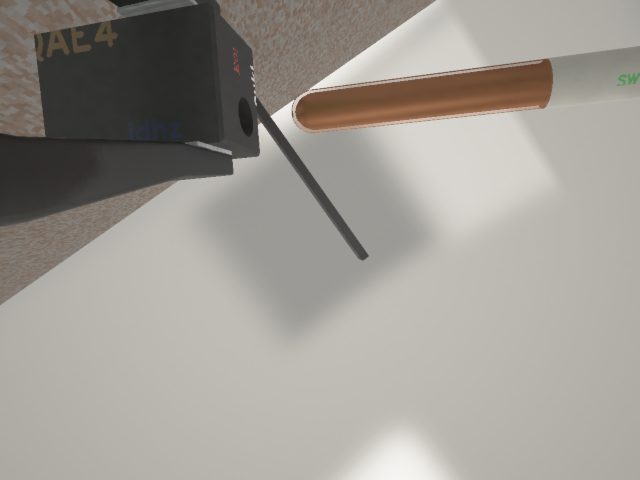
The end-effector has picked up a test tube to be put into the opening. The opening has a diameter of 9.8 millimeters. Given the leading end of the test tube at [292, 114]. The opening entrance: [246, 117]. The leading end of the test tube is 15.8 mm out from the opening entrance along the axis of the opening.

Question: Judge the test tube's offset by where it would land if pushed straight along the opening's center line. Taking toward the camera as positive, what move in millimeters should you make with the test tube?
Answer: -15 mm

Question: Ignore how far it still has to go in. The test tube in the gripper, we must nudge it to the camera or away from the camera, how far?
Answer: Away from the camera, 15 mm.

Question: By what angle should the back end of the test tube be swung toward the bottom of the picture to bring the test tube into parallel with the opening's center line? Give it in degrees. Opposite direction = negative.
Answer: 0

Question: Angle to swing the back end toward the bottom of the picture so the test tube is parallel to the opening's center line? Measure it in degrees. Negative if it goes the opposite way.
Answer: 0
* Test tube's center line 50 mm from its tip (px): [551, 83]
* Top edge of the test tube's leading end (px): [291, 104]
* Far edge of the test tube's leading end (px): [294, 113]
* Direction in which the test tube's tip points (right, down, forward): [-0.98, 0.05, 0.19]
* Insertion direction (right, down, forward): [-0.98, 0.05, 0.19]
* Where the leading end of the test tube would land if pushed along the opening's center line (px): [222, 122]
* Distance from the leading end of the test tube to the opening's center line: 15 mm
